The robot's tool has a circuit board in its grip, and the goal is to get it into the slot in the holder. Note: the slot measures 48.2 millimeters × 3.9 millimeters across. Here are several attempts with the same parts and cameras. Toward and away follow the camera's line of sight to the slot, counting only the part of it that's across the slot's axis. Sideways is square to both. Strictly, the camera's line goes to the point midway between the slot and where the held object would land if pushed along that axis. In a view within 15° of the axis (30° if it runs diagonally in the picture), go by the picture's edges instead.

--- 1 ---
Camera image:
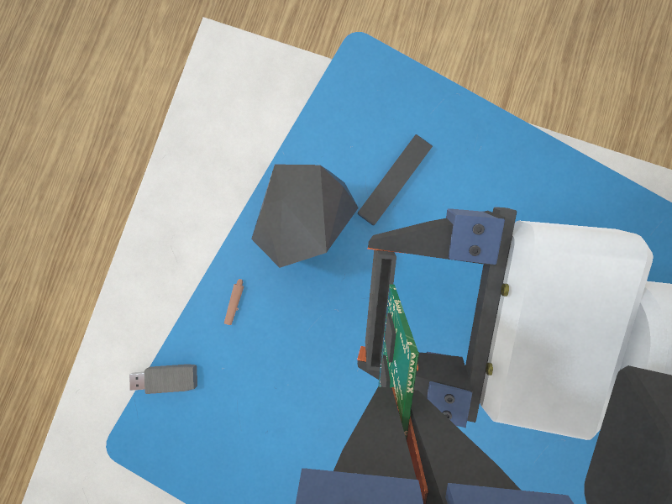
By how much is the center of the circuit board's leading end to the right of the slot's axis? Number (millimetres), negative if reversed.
-0.8
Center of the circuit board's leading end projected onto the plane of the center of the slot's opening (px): (379, 316)
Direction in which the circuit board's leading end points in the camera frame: [0.06, -0.23, 0.97]

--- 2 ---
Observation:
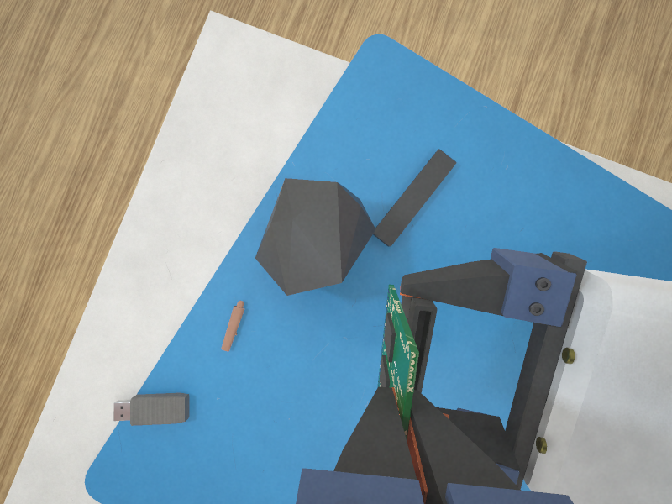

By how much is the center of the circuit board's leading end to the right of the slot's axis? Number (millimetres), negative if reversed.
-7.7
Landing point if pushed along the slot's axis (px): (383, 347)
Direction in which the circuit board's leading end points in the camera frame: [0.05, -0.22, 0.97]

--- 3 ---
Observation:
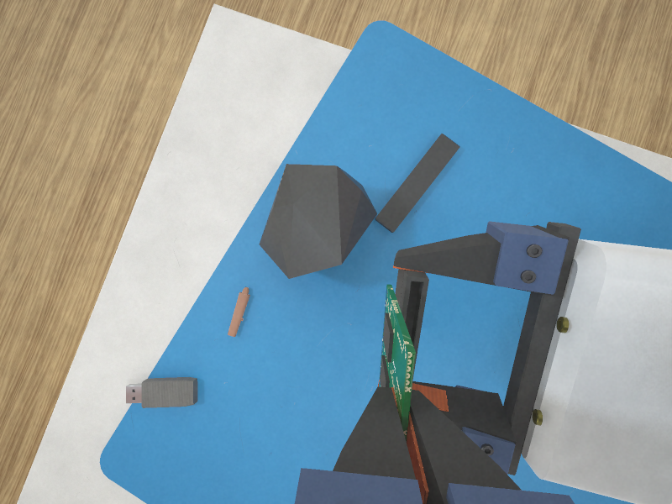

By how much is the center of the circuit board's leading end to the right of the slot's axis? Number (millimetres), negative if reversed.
-8.0
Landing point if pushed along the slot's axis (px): (383, 343)
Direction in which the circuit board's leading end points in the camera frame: [0.05, -0.22, 0.97]

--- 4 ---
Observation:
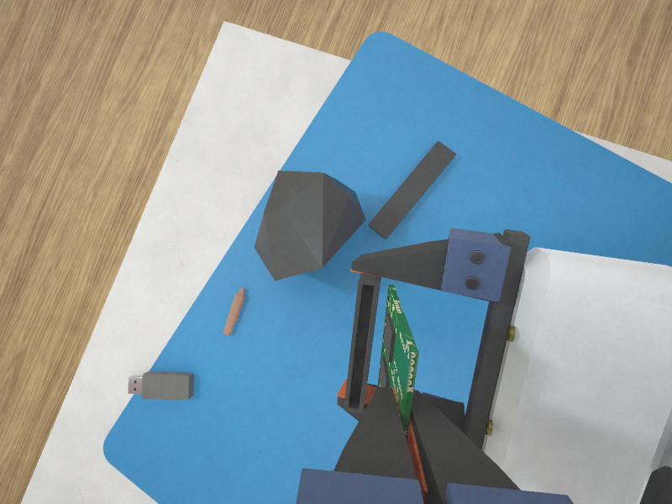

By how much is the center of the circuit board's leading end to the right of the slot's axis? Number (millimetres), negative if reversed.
+7.8
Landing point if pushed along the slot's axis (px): (384, 344)
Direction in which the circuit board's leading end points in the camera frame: [0.05, -0.22, 0.97]

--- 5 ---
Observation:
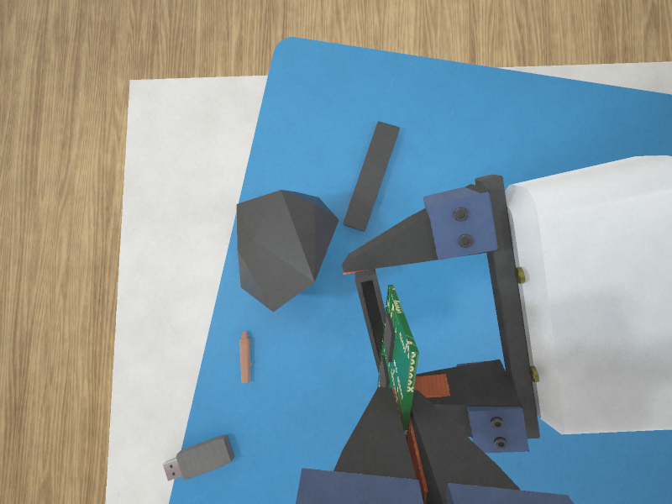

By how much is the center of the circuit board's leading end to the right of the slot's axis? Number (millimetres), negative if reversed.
+0.1
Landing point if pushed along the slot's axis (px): (383, 348)
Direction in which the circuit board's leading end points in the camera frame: [0.05, -0.22, 0.97]

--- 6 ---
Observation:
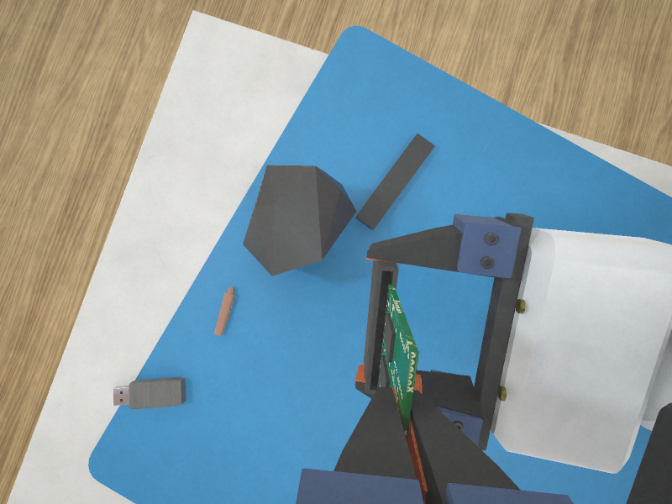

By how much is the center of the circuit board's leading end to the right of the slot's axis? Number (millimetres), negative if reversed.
0.0
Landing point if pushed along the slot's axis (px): (381, 333)
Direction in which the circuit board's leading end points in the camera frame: [0.05, -0.22, 0.97]

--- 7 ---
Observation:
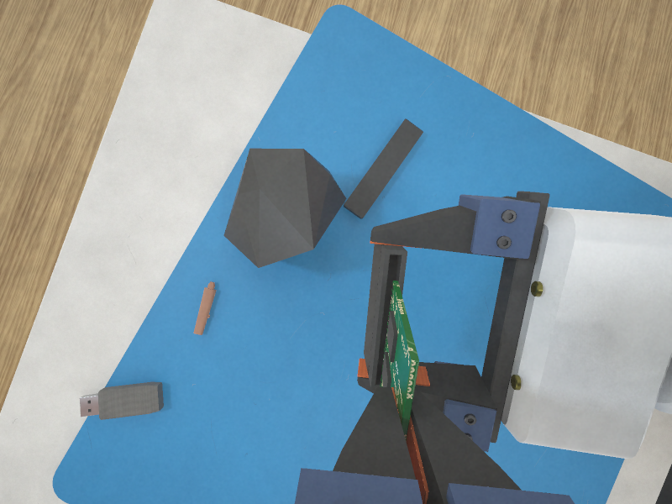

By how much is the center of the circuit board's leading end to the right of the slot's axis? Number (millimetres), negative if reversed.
-2.7
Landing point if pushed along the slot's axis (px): (386, 339)
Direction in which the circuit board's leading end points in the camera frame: [0.08, -0.29, 0.95]

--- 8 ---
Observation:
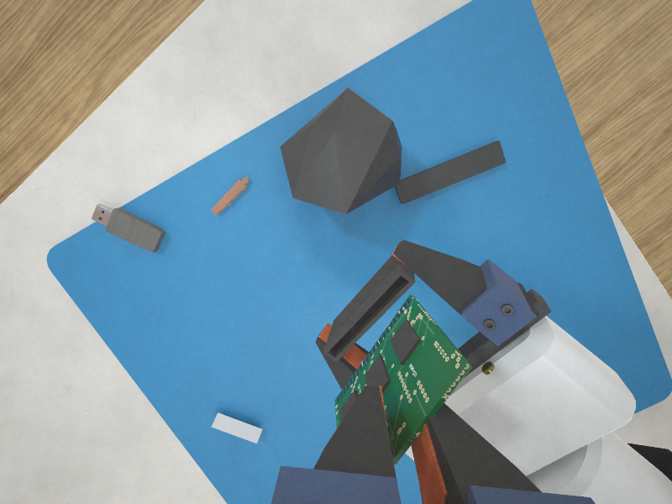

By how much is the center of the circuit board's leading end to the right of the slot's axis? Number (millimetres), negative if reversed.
+4.3
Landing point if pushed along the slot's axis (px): (377, 317)
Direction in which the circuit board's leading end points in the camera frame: [-0.05, -0.21, 0.98]
